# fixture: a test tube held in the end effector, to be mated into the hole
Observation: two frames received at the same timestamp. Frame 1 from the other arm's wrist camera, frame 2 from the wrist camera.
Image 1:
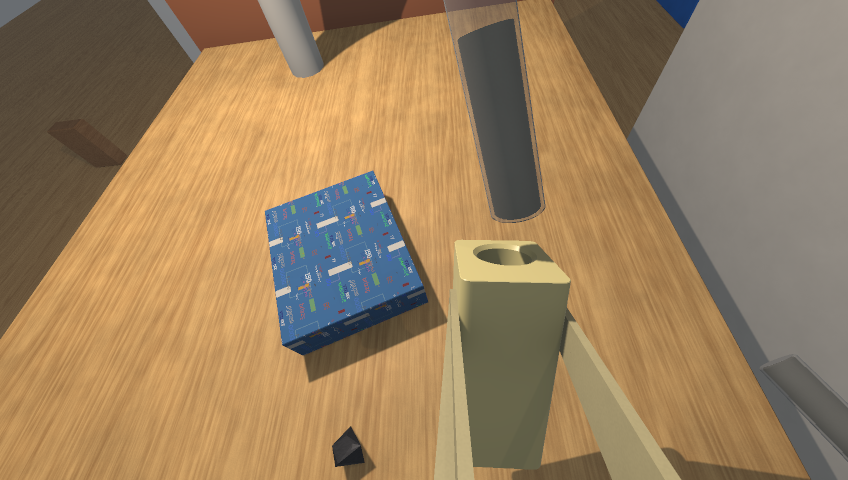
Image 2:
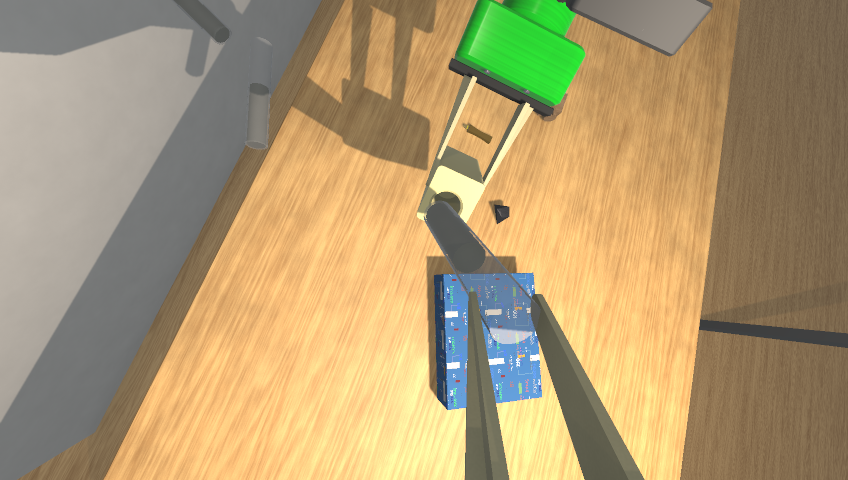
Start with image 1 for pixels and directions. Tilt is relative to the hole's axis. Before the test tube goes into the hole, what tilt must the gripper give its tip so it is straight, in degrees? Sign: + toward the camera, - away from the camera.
+12°
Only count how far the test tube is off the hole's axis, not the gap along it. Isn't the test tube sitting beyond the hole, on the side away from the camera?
Yes
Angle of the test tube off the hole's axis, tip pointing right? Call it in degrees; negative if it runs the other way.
14
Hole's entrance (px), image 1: (504, 253)
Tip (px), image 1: (517, 212)
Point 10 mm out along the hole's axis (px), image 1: (506, 233)
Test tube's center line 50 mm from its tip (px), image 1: (497, 98)
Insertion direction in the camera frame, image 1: [0.00, 0.95, 0.31]
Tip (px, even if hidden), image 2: (438, 214)
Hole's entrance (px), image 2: (445, 206)
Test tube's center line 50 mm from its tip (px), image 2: (457, 241)
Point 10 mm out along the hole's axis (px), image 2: (445, 210)
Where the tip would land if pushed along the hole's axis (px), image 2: (439, 206)
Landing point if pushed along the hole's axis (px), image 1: (513, 252)
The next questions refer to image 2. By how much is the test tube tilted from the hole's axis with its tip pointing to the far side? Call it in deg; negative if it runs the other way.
2
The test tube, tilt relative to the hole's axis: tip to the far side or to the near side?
Far side
